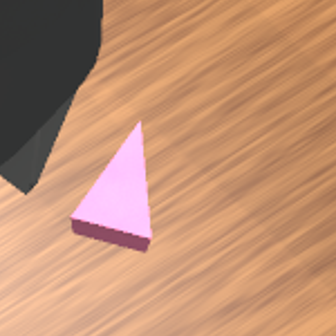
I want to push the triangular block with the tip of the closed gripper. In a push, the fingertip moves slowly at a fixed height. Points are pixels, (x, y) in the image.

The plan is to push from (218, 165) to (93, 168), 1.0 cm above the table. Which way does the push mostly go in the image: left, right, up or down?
left

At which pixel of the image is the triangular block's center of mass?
(119, 200)

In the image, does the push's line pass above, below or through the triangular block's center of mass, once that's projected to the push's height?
Above it

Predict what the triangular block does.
It slides, and turns counterclockwise by about 60° (seen from above).
